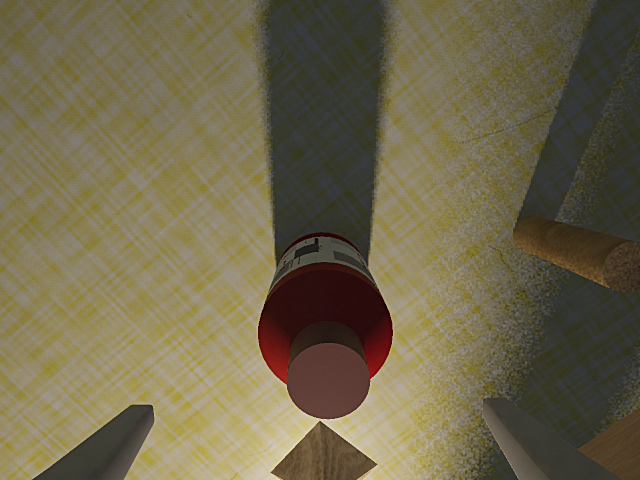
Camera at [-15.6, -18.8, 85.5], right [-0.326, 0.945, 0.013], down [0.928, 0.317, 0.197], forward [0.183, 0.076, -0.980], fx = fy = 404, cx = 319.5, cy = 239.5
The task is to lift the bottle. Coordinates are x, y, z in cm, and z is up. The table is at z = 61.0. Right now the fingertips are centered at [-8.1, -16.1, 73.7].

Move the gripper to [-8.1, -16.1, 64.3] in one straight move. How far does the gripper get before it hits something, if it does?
About 6.7 cm

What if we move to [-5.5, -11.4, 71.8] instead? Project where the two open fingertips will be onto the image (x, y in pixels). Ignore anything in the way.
[273, 472] and [546, 466]

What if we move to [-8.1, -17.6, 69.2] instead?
[160, 338] and [407, 333]

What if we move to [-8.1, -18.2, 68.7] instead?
[151, 330] and [393, 326]

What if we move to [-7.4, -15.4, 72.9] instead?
[176, 421] and [483, 415]

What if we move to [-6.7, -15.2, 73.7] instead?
[170, 455] and [491, 449]

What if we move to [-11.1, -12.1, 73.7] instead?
[298, 368] and [632, 361]

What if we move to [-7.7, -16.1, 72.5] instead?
[164, 401] and [465, 395]
